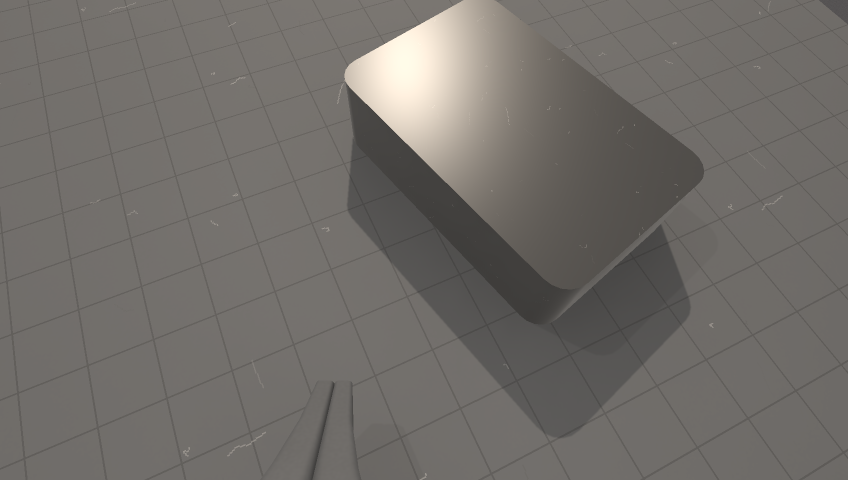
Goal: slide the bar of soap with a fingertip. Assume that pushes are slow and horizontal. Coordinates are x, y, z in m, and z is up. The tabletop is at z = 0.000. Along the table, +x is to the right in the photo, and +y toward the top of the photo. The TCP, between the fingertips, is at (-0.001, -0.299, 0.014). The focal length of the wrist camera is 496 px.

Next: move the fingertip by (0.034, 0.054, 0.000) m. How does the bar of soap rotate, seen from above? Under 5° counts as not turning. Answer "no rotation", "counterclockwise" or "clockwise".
no rotation

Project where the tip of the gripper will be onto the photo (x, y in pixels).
(483, 190)

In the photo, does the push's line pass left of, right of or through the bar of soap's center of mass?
Through it
